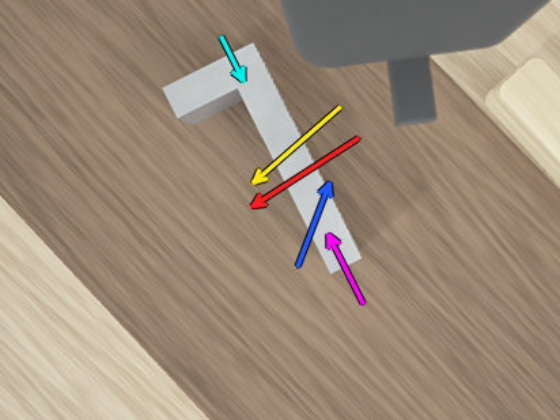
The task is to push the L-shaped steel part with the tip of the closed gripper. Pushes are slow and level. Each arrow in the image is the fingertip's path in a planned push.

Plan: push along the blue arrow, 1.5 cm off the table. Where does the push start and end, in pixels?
From (298, 265) to (329, 183)

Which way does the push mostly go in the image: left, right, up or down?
up

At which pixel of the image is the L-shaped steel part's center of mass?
(275, 144)

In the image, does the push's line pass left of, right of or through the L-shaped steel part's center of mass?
Right of it

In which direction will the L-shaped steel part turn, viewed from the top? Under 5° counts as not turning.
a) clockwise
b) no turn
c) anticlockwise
c
